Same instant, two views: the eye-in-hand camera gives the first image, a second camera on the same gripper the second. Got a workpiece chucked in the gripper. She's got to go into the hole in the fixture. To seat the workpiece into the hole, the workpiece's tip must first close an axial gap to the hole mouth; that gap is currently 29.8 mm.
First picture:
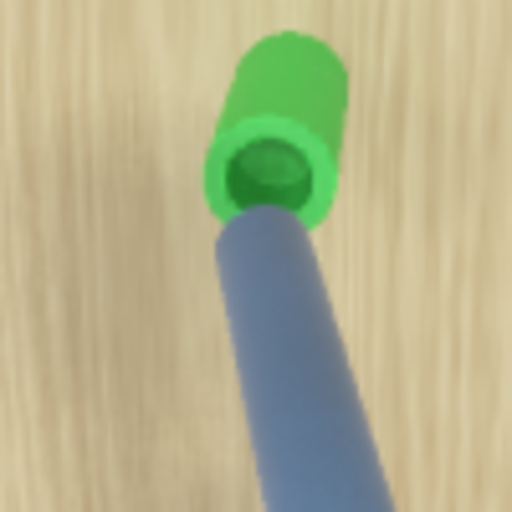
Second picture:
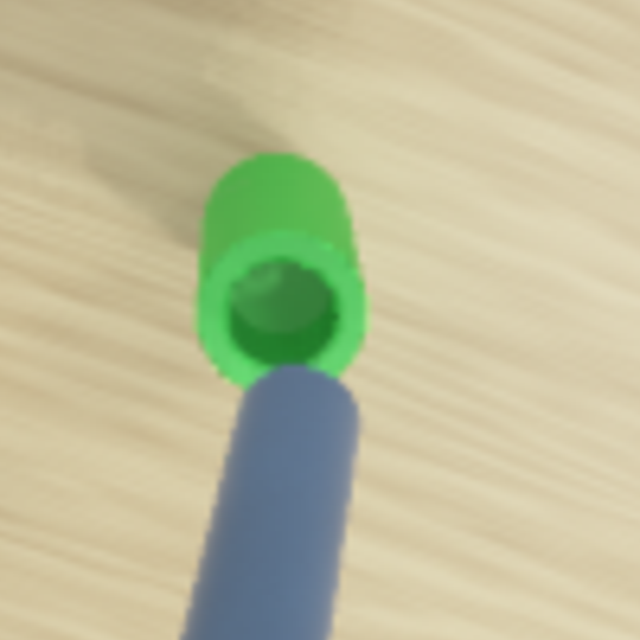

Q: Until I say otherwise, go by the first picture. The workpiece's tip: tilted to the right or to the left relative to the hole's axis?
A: left

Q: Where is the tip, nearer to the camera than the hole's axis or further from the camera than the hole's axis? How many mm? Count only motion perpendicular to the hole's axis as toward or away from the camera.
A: nearer, 2.2 mm

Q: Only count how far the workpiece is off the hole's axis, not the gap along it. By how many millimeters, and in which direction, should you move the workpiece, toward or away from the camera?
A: 2.2 mm away from the camera

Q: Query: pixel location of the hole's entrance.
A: (269, 181)

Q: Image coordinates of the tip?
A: (263, 250)

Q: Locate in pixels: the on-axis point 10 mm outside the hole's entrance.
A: (263, 207)

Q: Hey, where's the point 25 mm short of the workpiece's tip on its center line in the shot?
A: (287, 346)

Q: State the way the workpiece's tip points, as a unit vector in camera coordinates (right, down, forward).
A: [-0.20, -0.53, 0.83]

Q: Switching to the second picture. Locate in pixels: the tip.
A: (298, 421)

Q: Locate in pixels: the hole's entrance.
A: (281, 316)

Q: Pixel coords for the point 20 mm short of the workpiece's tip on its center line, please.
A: (278, 524)

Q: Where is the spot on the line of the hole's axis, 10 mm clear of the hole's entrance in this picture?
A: (283, 342)

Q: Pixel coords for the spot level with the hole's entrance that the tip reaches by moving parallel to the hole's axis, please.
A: (292, 336)

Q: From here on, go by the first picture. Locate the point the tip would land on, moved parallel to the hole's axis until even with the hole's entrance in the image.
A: (281, 168)

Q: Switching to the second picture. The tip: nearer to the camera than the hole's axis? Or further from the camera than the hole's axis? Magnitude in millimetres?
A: further, 2.3 mm

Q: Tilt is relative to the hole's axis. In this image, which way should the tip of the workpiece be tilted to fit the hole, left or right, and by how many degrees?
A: Left, 7 degrees
